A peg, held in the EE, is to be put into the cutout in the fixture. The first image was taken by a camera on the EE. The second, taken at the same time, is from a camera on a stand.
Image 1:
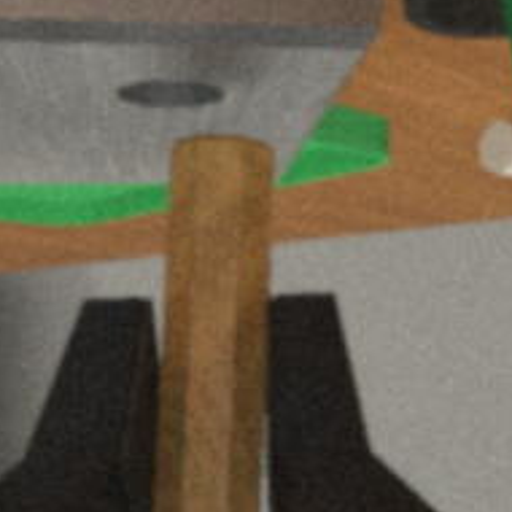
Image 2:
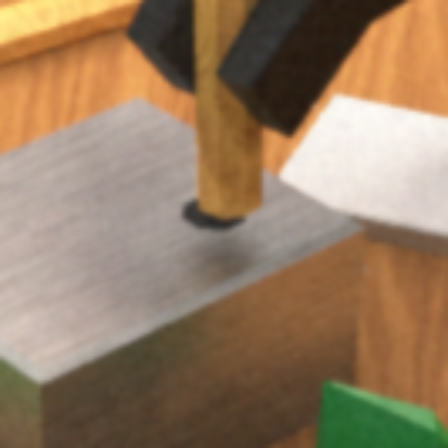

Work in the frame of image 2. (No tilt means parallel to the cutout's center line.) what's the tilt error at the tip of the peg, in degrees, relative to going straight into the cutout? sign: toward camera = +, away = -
+3°
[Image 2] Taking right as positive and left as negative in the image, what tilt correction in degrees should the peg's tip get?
-2°
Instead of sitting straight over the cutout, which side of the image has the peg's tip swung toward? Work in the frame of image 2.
Right
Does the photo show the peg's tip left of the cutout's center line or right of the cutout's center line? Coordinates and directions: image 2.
Right
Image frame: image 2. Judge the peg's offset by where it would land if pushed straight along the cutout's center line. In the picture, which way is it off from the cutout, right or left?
right
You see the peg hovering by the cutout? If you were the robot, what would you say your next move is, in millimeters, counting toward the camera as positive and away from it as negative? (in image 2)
-5.1 mm
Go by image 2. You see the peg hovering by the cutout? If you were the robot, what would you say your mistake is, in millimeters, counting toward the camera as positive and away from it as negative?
+5.1 mm
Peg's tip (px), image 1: (224, 144)
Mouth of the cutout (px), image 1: (171, 94)
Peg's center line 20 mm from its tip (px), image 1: (216, 335)
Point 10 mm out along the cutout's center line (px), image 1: (173, 191)
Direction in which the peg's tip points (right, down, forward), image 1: [0.04, -1.00, 0.05]
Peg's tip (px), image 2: (230, 204)
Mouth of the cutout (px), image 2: (214, 213)
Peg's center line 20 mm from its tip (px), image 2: (228, 94)
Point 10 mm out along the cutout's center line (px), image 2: (216, 160)
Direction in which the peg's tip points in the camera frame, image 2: [0.00, 0.79, 0.61]
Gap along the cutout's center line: 4.7 mm
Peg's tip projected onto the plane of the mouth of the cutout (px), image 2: (229, 229)
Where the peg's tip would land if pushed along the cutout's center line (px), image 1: (223, 99)
